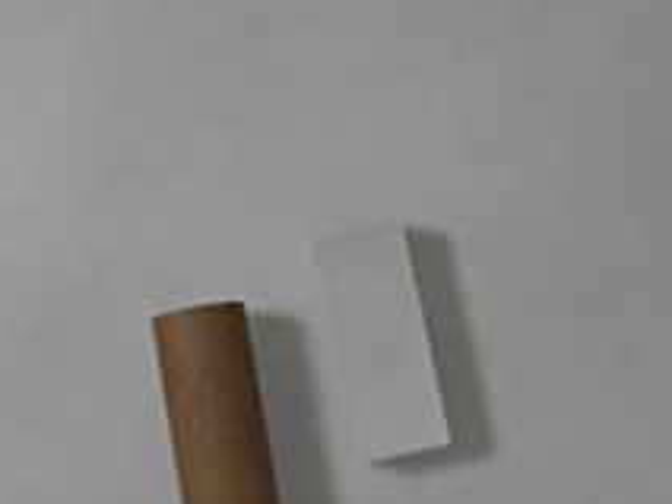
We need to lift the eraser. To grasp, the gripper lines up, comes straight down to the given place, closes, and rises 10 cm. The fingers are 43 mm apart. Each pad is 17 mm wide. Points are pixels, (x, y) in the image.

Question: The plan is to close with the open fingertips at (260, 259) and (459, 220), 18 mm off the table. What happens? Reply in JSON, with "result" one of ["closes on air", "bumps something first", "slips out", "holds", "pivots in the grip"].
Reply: {"result": "closes on air"}
